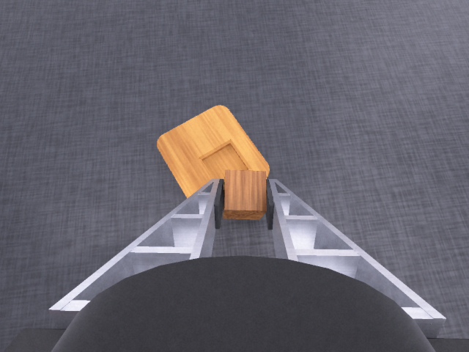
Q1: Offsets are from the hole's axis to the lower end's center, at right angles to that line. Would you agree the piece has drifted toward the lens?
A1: Yes
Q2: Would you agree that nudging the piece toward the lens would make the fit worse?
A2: Yes
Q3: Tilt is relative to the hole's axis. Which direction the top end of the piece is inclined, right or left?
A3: It is inclined to the right.
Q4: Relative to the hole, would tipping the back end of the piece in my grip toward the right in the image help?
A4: No
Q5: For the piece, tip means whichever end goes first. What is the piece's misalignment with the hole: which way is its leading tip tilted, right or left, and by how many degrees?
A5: Left, 4 degrees
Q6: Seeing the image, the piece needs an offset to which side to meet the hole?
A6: The left
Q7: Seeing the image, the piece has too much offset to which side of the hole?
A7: The right
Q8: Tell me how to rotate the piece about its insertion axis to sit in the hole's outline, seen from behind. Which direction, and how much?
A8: Counterclockwise, 34 degrees
